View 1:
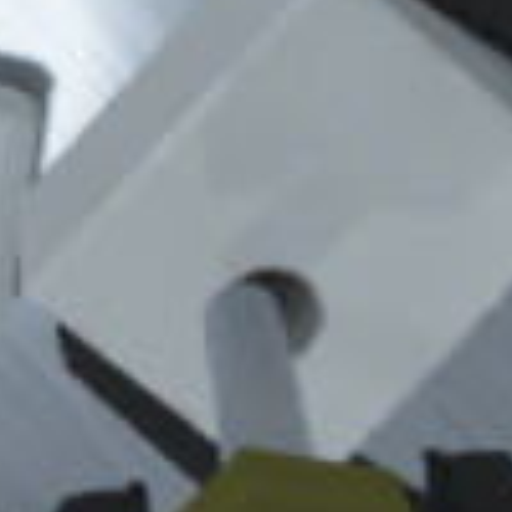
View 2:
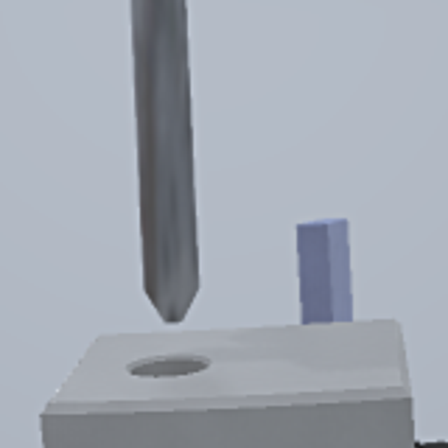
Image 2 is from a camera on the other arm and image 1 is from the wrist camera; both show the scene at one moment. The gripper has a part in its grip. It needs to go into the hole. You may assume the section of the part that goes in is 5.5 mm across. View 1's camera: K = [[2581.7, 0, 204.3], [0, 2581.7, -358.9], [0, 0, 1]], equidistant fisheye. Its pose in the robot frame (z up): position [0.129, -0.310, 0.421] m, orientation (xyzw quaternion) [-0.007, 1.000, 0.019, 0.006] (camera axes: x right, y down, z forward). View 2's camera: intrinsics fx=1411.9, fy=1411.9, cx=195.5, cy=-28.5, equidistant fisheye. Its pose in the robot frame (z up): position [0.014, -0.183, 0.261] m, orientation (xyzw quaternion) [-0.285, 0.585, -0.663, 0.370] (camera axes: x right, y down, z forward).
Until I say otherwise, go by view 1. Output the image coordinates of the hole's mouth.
[270, 319]

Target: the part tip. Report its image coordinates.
[240, 305]

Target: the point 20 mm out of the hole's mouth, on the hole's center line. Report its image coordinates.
[304, 439]

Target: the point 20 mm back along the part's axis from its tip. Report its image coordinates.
[259, 407]

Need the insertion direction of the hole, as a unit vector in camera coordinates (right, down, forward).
[-0.08, -0.13, 0.99]

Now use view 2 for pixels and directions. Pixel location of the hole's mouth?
[168, 365]

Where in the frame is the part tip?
[173, 321]

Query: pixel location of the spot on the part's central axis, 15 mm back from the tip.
[165, 167]

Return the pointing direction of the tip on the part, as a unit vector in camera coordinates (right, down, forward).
[0.05, 0.99, -0.09]

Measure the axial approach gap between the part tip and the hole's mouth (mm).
3.4

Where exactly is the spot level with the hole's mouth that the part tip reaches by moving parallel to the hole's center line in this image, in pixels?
[176, 355]

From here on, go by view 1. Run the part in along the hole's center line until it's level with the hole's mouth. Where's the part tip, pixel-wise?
[235, 287]

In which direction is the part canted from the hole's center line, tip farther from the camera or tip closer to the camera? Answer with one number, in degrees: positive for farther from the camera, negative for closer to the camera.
4

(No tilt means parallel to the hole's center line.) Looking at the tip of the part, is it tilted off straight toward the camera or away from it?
Away

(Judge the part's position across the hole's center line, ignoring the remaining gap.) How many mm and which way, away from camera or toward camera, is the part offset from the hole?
3.1 mm toward the camera.

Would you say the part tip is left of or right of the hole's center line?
left

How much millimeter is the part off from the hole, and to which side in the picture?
1.8 mm to the left

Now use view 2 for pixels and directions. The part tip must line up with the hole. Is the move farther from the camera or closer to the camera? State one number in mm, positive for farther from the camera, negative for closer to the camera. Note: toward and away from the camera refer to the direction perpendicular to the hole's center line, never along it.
-3.5

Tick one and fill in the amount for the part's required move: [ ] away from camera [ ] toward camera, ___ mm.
Toward camera, 3.5 mm

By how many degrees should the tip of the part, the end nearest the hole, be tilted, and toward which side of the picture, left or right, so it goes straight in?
2° to the right
